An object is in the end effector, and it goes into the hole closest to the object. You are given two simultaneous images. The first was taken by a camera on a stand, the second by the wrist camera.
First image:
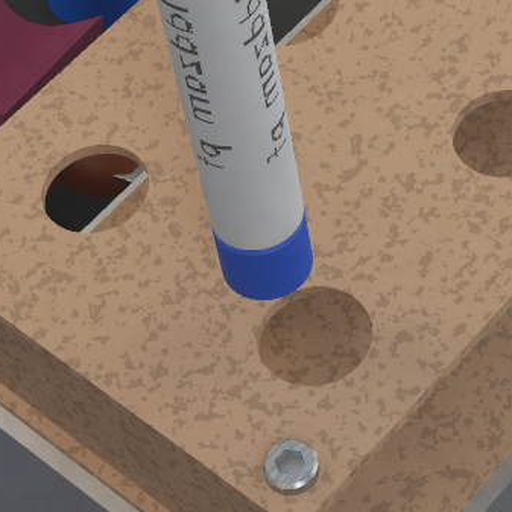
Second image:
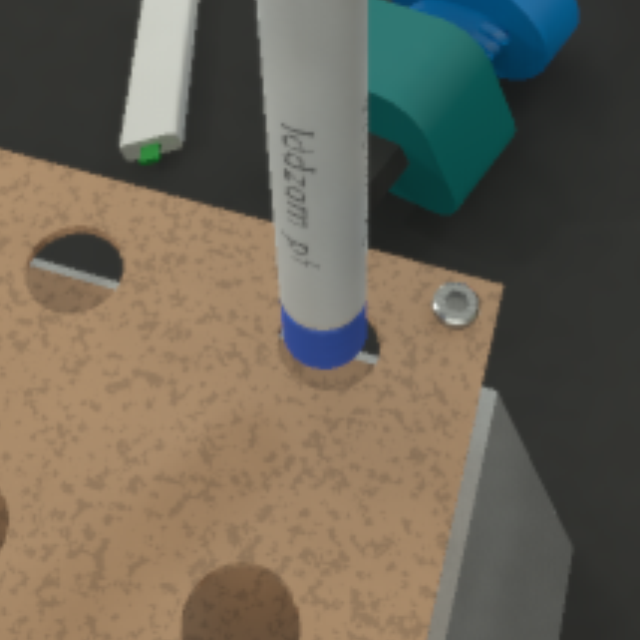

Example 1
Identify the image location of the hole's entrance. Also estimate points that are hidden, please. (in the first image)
(314, 335)
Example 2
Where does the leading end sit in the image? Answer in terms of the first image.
(268, 268)
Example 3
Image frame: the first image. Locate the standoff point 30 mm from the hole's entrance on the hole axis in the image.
(278, 182)
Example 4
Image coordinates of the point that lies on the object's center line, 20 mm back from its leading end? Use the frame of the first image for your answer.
(244, 156)
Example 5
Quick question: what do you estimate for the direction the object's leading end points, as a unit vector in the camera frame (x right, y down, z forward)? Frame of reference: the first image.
[0.10, 0.62, 0.78]
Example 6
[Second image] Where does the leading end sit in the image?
(324, 334)
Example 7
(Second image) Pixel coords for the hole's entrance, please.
(329, 341)
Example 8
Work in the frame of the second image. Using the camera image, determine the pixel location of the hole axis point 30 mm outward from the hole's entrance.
(335, 212)
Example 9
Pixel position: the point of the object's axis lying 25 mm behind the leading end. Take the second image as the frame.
(320, 220)
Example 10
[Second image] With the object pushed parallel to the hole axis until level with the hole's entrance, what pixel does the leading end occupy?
(323, 375)
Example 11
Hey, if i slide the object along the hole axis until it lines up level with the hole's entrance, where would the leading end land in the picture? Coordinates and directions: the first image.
(281, 318)
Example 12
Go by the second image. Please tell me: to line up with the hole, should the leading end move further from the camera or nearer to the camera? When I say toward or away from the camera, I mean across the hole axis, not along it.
further
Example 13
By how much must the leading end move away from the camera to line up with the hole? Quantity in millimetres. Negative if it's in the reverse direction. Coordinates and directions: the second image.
4.8
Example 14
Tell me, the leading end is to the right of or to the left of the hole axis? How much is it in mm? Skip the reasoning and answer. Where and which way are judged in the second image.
0.6 mm left
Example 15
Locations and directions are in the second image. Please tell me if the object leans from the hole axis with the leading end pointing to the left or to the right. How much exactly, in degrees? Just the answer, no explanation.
2° right
